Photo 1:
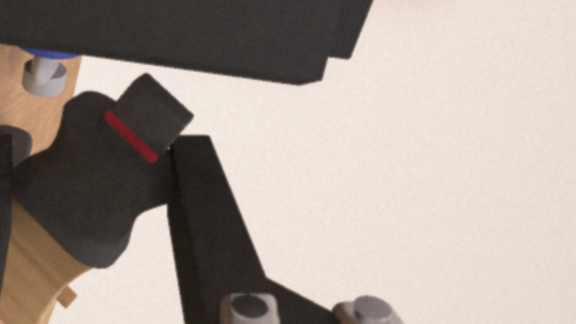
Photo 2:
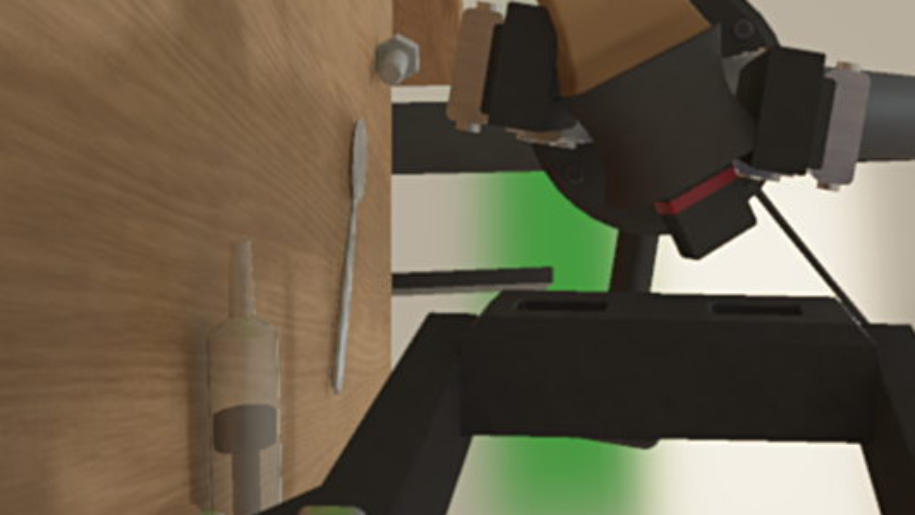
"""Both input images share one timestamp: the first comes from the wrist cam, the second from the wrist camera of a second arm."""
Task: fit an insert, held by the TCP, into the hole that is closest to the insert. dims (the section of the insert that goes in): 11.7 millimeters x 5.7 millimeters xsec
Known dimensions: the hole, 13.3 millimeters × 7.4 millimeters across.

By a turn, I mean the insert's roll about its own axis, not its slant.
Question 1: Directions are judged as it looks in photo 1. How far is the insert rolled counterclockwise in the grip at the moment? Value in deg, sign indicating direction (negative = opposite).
-29
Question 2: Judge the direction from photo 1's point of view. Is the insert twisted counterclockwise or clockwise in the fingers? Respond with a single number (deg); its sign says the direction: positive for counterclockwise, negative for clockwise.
-29
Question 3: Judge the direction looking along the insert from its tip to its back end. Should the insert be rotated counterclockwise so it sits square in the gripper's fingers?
Yes
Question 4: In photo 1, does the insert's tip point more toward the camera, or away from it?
Toward
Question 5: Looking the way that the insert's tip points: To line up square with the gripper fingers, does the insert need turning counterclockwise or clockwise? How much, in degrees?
Clockwise, 29 deg
